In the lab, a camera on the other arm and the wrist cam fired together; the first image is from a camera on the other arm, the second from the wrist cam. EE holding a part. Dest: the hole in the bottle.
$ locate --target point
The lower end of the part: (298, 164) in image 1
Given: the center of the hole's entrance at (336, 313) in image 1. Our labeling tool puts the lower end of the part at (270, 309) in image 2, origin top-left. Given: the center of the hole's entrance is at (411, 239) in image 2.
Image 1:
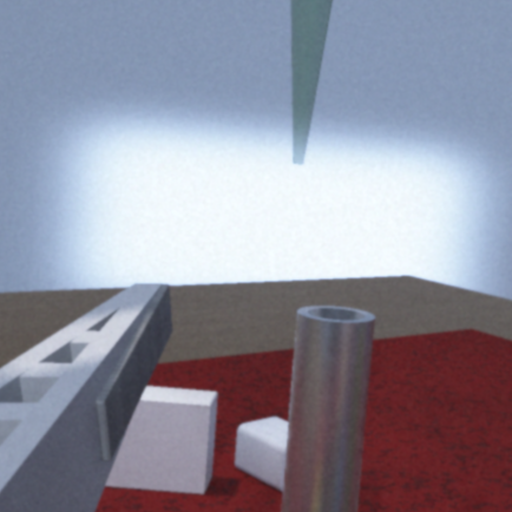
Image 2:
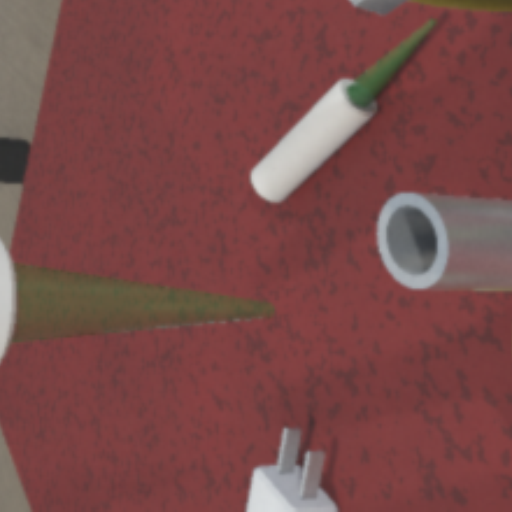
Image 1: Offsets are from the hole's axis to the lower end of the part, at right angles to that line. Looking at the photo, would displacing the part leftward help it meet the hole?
No
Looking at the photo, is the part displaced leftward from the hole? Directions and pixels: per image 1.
Yes
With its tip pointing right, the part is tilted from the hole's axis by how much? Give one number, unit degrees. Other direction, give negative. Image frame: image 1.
0
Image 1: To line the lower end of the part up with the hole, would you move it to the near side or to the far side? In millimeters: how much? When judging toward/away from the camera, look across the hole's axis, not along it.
5.0 mm to the near side
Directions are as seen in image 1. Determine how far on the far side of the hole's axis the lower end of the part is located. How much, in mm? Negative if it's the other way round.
5.0
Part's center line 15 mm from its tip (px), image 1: (304, 81)
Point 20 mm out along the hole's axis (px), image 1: (345, 204)
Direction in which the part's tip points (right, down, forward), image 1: [-0.09, 0.99, 0.13]
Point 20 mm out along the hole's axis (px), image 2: (305, 234)
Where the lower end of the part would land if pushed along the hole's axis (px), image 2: (415, 312)
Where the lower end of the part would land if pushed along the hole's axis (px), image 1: (286, 304)
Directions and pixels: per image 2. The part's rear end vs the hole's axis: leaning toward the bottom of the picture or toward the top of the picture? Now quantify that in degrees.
1 deg up
